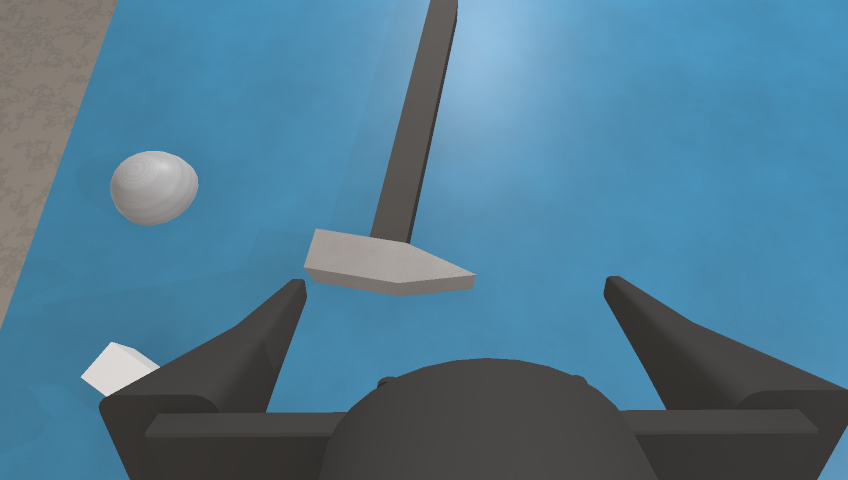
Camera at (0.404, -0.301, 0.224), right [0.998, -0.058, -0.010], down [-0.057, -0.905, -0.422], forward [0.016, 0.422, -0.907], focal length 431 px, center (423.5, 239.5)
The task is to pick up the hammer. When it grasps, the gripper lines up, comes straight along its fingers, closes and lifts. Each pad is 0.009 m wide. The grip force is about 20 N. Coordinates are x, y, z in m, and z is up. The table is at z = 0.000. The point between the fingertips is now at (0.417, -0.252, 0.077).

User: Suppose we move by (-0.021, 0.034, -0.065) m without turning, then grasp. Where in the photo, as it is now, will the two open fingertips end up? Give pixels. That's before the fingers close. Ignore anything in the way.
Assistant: (300, 269) and (503, 267)

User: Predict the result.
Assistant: It's held firmly, and lifts cleanly.
